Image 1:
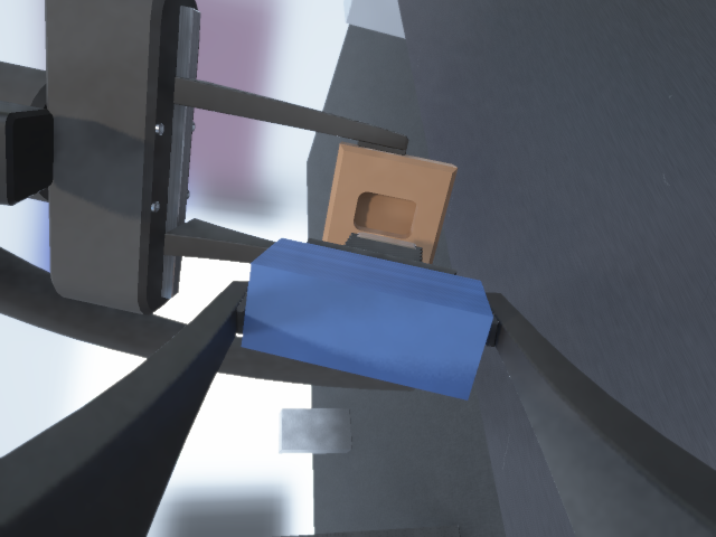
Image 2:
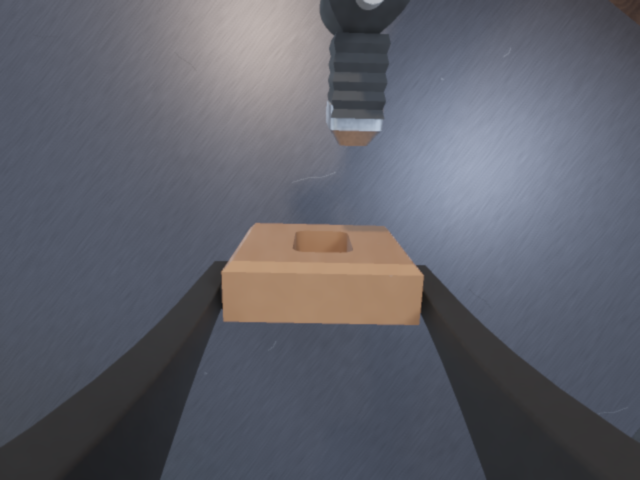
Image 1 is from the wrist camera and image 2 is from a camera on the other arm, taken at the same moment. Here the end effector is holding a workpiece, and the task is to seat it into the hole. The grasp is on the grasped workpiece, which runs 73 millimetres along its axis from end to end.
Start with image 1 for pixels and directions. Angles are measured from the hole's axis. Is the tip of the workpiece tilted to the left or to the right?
The tip is tilted to the right.

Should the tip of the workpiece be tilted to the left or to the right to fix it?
The tip should be tilted to the left.

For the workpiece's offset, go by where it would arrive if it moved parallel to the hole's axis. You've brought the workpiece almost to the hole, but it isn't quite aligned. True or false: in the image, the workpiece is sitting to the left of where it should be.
True

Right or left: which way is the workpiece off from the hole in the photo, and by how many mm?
Left, 1.4 mm

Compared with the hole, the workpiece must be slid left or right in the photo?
Right

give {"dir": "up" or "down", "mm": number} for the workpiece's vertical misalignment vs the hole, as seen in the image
{"dir": "down", "mm": 7.6}

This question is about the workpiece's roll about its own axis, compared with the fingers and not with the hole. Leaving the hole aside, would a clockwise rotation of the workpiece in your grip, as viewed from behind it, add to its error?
Yes
